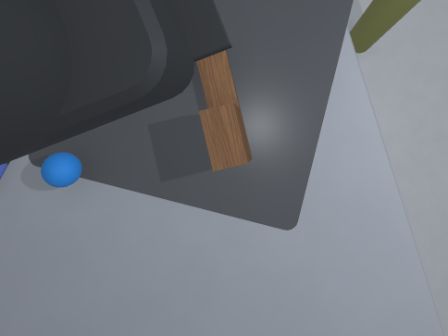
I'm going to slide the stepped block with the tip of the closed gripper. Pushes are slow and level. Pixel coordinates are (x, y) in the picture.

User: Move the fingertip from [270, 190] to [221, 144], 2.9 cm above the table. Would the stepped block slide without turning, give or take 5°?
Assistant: No
